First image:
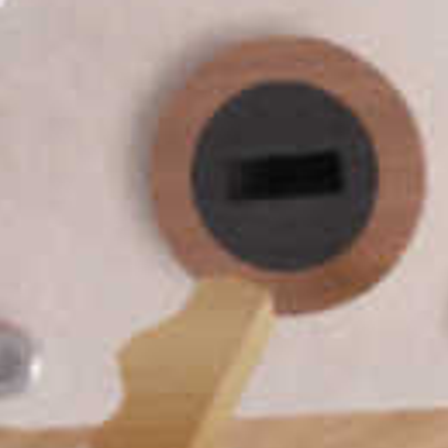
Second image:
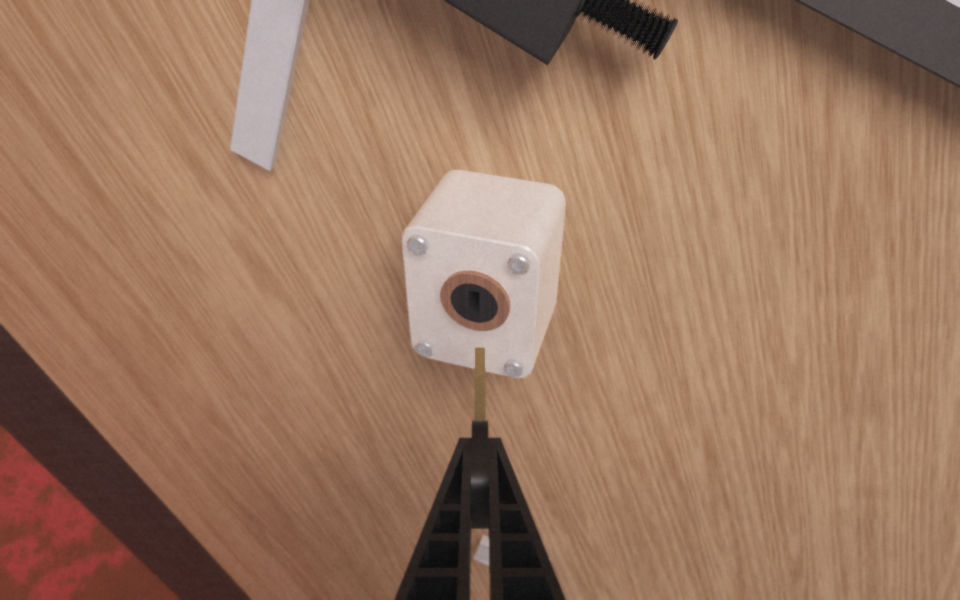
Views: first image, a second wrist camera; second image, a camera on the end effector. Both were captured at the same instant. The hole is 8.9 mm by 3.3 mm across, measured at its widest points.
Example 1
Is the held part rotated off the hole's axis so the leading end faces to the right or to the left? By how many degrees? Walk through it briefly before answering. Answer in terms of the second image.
Leading end at (480, 350)
30 mm back along its center line: (480, 442)
If it were straight, that would be at (440, 436)
The difference has a component of 37.5 px to the right
At about 4.32 px/mm, that's 37.5 / 4.32 = 8.7 mm
Its back end leans asin(8.7 / 30) = 17° that way, so its leading end points to the left
So: 17° left
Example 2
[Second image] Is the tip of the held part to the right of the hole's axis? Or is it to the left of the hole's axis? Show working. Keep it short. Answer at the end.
Leading end at (480, 350), hole at (474, 303)
Gap along the axis ≈ 16.9 mm
Pushed straight in, it lands at (498, 311)
Its miss has a component of 24.9 px to the right
Scale that way ≈ 3.51 px/mm
Offset = 24.9 / 3.51 = 7.1 mm
So: Right
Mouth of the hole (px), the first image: (283, 176)
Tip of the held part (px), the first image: (221, 295)
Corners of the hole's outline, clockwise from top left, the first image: (223, 159), (340, 149), (344, 194), (227, 203)
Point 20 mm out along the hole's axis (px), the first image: (215, 189)
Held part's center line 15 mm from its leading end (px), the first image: (168, 391)
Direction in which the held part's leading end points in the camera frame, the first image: [0.26, -0.37, 0.89]
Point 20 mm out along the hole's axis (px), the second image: (450, 350)
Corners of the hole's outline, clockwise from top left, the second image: (468, 290), (479, 292), (479, 316), (468, 314)
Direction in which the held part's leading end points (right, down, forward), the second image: [0.00, -0.65, 0.76]
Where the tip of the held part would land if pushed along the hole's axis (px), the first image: (278, 274)
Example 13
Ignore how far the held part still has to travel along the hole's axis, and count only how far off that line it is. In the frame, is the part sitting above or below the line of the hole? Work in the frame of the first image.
Below
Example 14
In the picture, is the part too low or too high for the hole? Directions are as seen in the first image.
It's too low in the picture.
